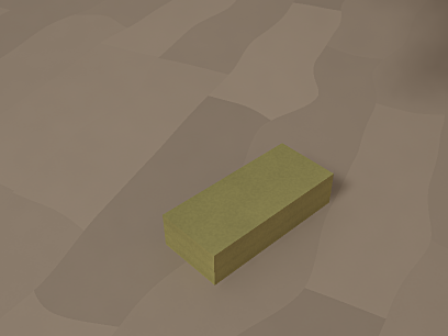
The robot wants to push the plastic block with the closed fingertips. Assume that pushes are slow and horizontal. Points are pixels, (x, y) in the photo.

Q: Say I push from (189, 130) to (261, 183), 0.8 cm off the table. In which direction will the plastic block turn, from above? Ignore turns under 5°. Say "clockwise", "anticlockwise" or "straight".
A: clockwise
